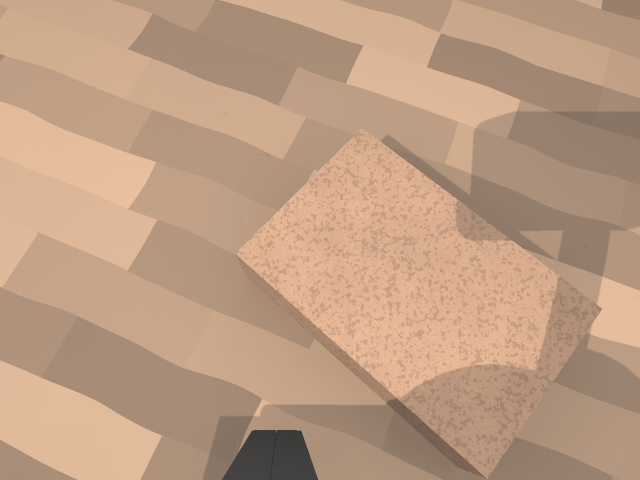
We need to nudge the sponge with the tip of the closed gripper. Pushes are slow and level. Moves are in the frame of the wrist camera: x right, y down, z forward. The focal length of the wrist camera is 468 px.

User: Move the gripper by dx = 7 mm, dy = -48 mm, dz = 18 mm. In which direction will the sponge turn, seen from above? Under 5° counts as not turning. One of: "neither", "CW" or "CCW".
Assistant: CW
